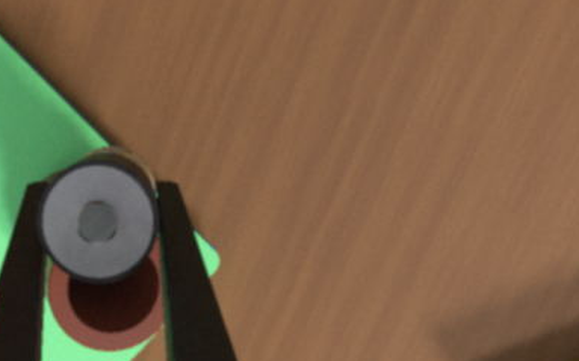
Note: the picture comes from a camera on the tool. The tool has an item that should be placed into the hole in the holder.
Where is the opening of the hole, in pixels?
(113, 286)

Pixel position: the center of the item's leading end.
(112, 187)

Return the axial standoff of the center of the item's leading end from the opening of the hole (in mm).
5.0 mm

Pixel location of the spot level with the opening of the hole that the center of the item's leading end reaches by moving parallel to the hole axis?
(107, 181)

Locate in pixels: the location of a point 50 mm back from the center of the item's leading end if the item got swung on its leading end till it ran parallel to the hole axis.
(192, 271)

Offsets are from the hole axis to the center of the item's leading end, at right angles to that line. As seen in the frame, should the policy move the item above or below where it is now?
Below

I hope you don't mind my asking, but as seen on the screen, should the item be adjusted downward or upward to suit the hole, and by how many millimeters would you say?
Downward, 18.9 mm

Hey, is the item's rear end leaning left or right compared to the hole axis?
left

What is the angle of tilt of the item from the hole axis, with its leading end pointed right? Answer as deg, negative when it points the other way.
13

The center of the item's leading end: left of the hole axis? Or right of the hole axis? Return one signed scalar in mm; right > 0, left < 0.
-1.1

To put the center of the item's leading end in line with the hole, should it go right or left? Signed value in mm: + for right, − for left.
1.1

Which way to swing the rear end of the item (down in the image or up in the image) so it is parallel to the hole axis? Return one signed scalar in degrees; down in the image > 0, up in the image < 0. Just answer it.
7

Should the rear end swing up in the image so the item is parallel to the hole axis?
no
